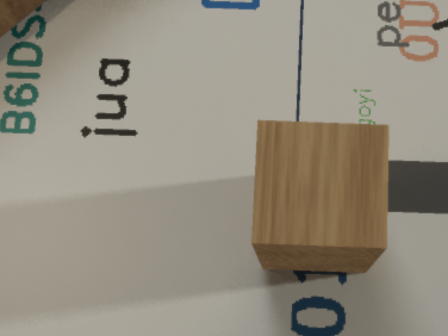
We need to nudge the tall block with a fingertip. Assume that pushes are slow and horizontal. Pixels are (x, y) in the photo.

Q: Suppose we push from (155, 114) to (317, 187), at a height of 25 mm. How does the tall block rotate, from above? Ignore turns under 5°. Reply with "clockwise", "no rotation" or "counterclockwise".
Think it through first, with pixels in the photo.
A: In the photo, it goes mostly right.
The center of mass is at (318, 205). Projected to the push's height, it's at (317, 210).
The push's line passes above the center of mass.
Pushing right, above the center of mass, turns it clockwise.
Answer: clockwise
